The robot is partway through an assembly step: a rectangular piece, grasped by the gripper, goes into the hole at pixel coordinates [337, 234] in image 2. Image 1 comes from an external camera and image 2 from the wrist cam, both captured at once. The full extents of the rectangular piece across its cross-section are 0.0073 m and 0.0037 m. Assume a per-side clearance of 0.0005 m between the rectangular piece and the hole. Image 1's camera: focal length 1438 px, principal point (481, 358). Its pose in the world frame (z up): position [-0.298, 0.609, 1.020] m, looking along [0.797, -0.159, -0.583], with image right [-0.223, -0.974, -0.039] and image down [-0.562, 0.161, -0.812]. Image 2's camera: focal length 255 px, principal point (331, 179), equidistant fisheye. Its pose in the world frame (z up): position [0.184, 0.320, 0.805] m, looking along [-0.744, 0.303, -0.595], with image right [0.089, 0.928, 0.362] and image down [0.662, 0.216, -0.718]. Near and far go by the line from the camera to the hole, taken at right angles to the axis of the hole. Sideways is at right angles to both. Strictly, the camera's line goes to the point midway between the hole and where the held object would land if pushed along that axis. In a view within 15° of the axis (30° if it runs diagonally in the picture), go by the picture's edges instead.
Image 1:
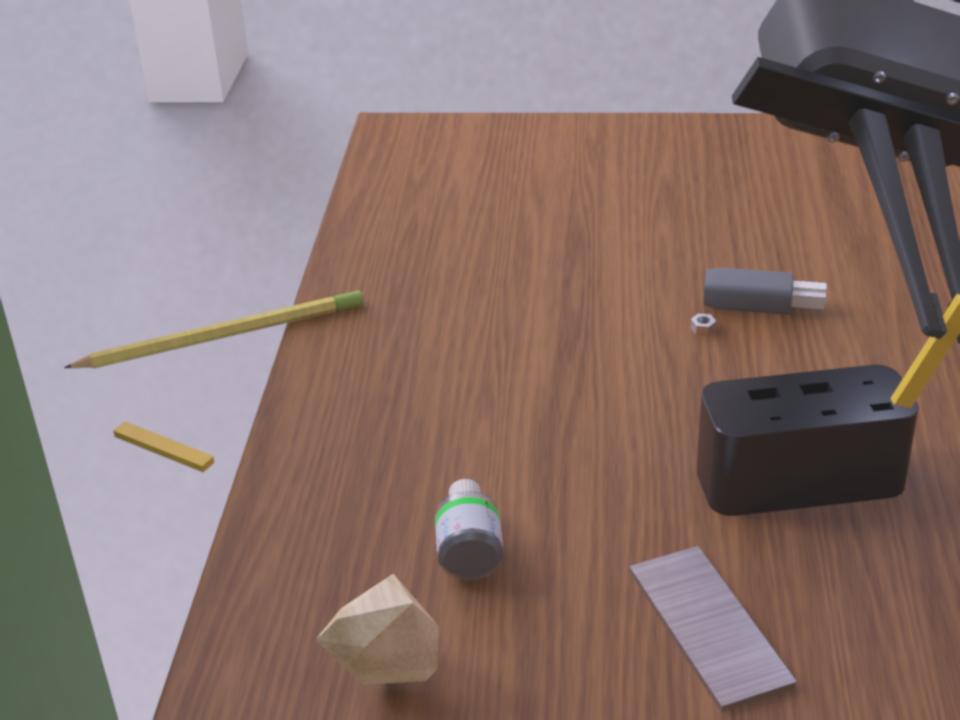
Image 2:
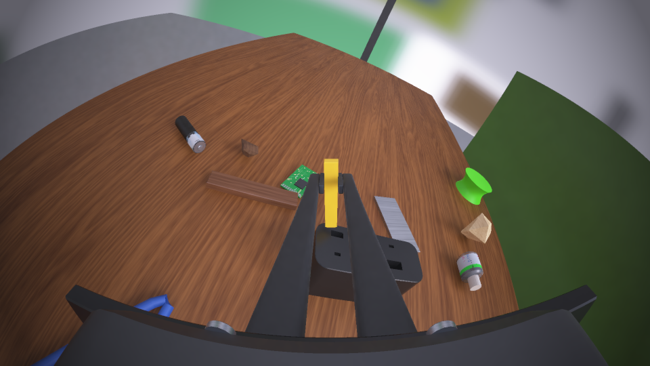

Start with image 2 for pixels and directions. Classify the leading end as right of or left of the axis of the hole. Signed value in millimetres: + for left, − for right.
6.4

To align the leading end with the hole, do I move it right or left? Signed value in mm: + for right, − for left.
6.4

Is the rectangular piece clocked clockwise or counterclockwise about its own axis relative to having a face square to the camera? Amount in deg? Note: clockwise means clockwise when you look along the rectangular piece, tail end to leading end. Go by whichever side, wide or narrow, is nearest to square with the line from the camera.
Can't tell exactly from this view: somewhere between 10° clockwise and 19° counterclockwise. A closer look or another angle would help.

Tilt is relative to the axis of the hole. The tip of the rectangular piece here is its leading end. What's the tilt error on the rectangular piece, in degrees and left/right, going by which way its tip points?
20° right

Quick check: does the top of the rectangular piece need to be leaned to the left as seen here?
No.

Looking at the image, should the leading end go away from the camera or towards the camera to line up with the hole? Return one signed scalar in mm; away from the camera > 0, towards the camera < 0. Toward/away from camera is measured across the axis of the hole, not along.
-0.7
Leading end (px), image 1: (900, 403)
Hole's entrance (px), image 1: (882, 406)
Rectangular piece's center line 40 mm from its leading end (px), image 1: (954, 319)
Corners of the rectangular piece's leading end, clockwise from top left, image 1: (890, 398), (907, 402), (910, 408), (893, 405)
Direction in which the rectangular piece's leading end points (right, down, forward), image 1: [-0.33, 0.77, 0.54]
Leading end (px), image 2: (331, 225)
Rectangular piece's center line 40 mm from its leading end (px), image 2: (331, 174)
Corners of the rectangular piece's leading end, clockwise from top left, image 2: (325, 223), (336, 223), (336, 227), (325, 227)
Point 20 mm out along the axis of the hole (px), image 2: (350, 214)
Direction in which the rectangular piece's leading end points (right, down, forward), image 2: [0.00, 0.79, 0.61]
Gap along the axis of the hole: 3.3 mm
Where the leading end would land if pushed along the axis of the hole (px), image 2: (329, 228)
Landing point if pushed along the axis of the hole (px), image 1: (899, 410)

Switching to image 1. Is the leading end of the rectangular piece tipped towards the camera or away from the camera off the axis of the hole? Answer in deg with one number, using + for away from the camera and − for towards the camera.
-7

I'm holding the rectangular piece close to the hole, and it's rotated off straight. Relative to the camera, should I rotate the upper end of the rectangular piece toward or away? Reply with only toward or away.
toward
